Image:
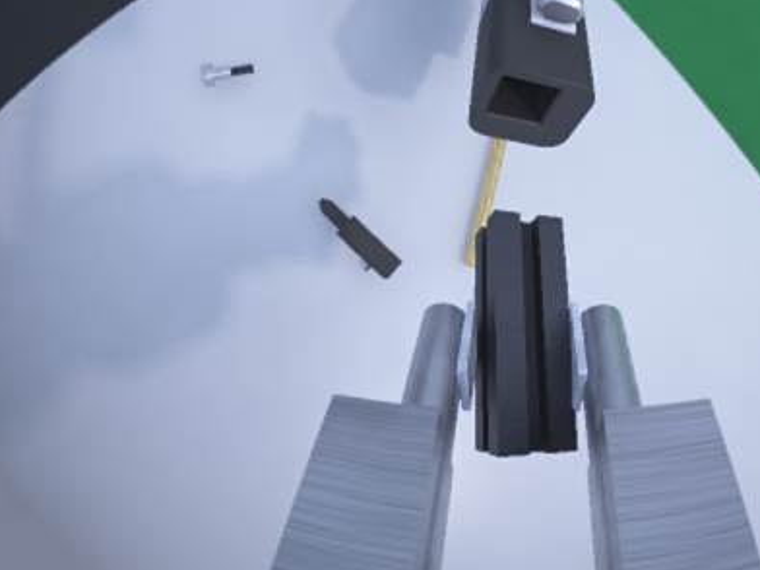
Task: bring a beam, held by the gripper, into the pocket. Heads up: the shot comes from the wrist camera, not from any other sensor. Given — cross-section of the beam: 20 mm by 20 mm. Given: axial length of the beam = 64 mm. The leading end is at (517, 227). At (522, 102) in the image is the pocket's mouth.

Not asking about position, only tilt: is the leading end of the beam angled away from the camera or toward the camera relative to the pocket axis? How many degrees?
Toward, 1°
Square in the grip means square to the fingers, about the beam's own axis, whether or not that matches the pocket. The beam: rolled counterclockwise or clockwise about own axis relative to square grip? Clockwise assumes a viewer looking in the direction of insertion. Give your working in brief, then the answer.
Across its leading end, its midline runs from (484, 223) to (548, 230)
Square in the fingers, that would run from (482, 227) to (551, 225)
So it's rolled about 20° clockwise
Final answer: Clockwise
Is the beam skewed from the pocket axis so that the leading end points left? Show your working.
Leading end at (517, 227)
50 mm back along its center line: (522, 400)
If it were straight, that would be at (513, 400)
The difference has a component of 9.1 px right
At about 3.94 px/mm, that's 9.1 / 3.94 = 2.3 mm
Its rear end leans asin(2.3 / 50) = 3° that way, so its leading end points left
Final answer: Yes
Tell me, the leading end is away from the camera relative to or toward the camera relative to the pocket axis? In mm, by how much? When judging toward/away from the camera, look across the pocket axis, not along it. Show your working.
Leading end at (517, 227), pocket at (522, 102)
Gap along the axis ≈ 44.4 mm
Pushed straight in, it lands at (519, 107)
Its miss has a component of 5.1 px away from the camera
Scale that way ≈ 1.83 px/mm
Offset = 5.1 / 1.83 = 2.8 mm
Final answer: Away, 2.8 mm
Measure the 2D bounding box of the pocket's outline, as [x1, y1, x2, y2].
[485, 76, 561, 125]
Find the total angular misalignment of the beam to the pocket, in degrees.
3°
